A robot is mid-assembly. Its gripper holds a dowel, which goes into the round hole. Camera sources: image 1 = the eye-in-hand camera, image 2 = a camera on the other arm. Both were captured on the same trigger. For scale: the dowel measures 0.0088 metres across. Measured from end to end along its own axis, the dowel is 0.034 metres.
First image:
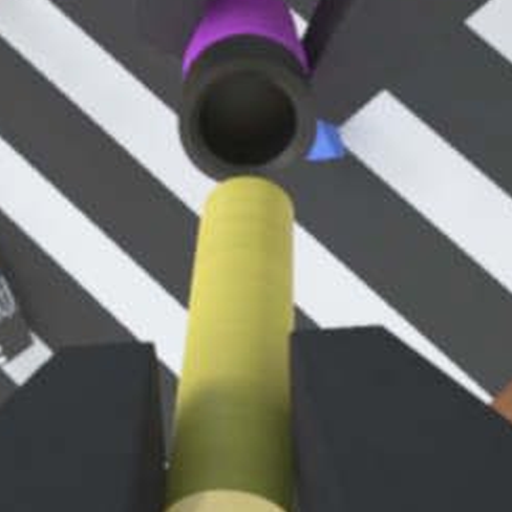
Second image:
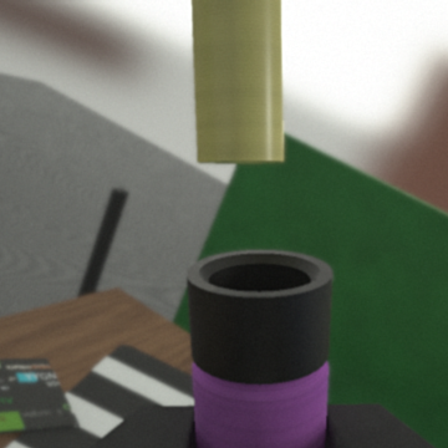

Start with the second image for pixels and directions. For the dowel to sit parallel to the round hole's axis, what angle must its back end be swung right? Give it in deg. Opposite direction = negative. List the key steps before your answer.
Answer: Tip at [240, 162]
10 mm back along its center line: [237, 56]
If it were straight, that would be at [238, 54]
The difference has a component of 0.8 px left
At about 10.38 px/mm, that's 0.8 / 10.38 = 0.1 mm
Its back end leans asin(0.1 / 10) = 1° that way, so its tip points right
So: 1
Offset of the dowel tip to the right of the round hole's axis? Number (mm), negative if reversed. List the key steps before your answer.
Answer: Tip at [240, 162], round hole at [259, 270]
Gap along the axis ≈ 10.1 mm
Pushed straight in, it lands at [242, 257]
Its miss has a component of 17.2 px left
Scale that way ≈ 9.55 px/mm
Offset = 17.2 / 9.55 = 1.8 mm
So: -1.8
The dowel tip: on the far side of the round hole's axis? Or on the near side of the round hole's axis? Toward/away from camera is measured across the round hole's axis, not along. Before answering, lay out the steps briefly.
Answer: The second image: tip at [240, 162], round hole at [259, 270]
The first image: tip at [247, 214], round hole at [247, 125]
Let g be the gap along the axis, d the offset away from the second image's camera, and s the offset to the right in the second image
s ≈ -1.8 mm
In the second image it looks 11.0 mm out along the axis: 0.95 g + 0.32 d + 0.01 s = 11.0
In the first image it looks 8.5 mm out along the axis: 0.39 g + 0.82 d - 0.42 s = 8.5
Solving: g = 10.0 mm, d = 4.7 mm
So: Far side
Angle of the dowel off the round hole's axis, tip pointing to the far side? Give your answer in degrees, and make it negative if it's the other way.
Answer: -10
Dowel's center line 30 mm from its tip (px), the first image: [230, 481]
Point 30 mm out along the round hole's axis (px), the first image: [257, 283]
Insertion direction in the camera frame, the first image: [-0.02, -0.40, 0.91]
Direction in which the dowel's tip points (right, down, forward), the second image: [0.02, 0.98, 0.21]
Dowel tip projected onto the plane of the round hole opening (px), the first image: [245, 169]
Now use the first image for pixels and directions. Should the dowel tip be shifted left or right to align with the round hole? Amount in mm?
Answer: Right, 0.5 mm
